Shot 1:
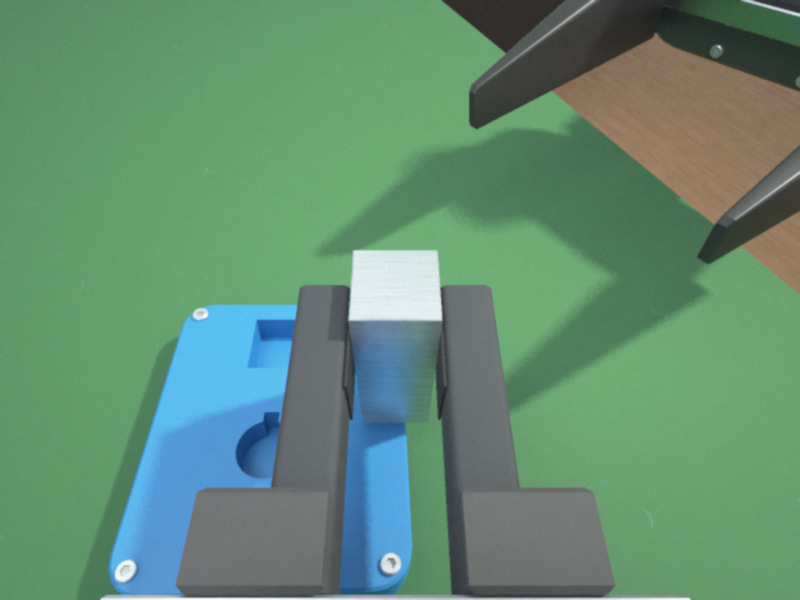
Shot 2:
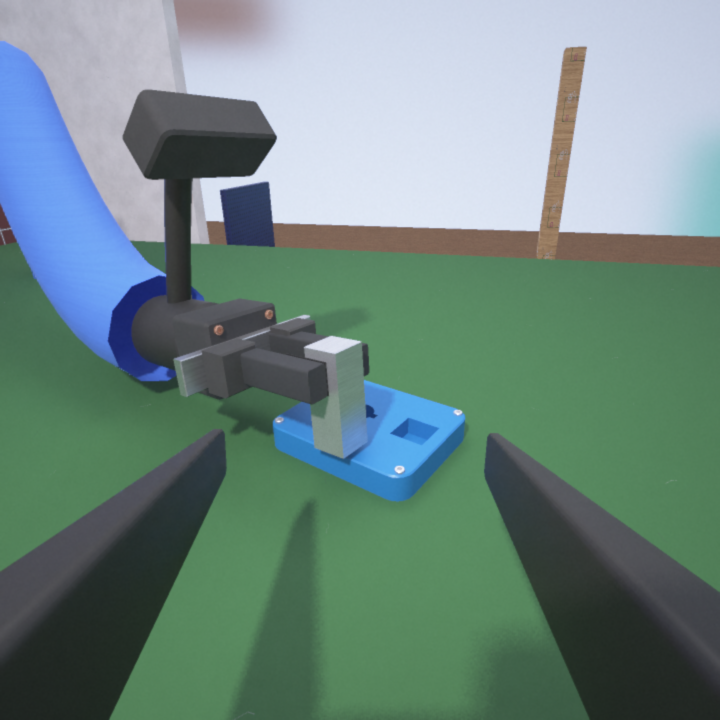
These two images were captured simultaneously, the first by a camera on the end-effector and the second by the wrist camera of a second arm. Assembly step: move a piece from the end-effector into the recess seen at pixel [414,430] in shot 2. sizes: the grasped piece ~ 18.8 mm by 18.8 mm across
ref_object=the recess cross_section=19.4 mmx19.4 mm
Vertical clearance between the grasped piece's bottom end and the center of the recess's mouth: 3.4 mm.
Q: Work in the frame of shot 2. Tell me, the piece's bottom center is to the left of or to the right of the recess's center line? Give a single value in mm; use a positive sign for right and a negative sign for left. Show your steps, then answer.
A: Bottom at (341, 445), recess at (414, 430)
Gap along the axis ≈ 3.4 mm
Pushed straight in, it lands at (341, 450)
Its miss has a component of 73.3 px left
Scale that way ≈ 1.93 px/mm
Offset = 73.3 / 1.93 = 38.0 mm
=> -38.0

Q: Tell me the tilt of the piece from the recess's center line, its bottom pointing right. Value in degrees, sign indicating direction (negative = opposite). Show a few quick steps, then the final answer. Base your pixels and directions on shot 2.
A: Bottom at (341, 445)
50 mm back along its center line: (333, 350)
If it were straight, that would be at (337, 353)
The difference has a component of 4.6 px left
At about 2.17 px/mm, that's 4.6 / 2.17 = 2.1 mm
Its upper end leans asin(2.1 / 50) = 2° that way, so its bottom points right
=> 2

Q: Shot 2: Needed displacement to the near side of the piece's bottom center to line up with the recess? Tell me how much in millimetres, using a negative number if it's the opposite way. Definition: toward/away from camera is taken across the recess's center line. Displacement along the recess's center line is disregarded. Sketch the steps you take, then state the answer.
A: Shot 2: bottom at (341, 445), recess at (414, 430)
Shot 1: bottom at (395, 392), recess at (281, 342)
Let g be the gap along the axis, d the offset away from shot 2's camera, and s the offset to the right in shot 2
s ≈ -37.9 mm
In shot 2 it looks -8.9 mm out along the axis: 0.84 g + 0.54 d + 0.05 s = -8.9
In shot 1 it looks 28.8 mm across the axis (right is positive): -0.96 d - 0.29 s = 28.8
Solving: g = 3.6 mm, d = -18.6 mm
=> -18.6

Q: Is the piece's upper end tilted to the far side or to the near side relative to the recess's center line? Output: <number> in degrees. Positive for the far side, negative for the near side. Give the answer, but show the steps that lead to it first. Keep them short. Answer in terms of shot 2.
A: If it were straight, the piece would be seen about 55° from end-on
It's seen about 60° from end-on
Its upper end leans 60 - 55 = 5° to the far side, so its bottom points to the near side
=> 5
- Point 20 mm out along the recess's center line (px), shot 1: (272, 303)
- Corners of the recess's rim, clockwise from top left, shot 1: (256, 319), (313, 319), (309, 367), (247, 368)
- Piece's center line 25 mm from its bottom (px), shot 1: (395, 350)
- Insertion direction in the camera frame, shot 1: [-0.04, 0.65, 0.76]
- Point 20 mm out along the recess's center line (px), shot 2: (416, 398)
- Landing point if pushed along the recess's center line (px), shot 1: (394, 398)
